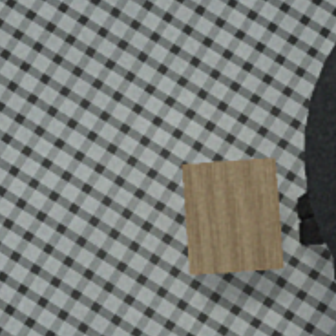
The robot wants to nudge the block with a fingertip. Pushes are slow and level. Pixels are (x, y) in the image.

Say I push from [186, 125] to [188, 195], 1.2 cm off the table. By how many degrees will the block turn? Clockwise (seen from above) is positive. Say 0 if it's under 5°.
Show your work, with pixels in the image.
In the image, it goes mostly down.
The center of mass is at [227, 222].
The push's line passes left of the center of mass.
Pushing down, left of the center of mass, turns it counterclockwise.
Answer: -11
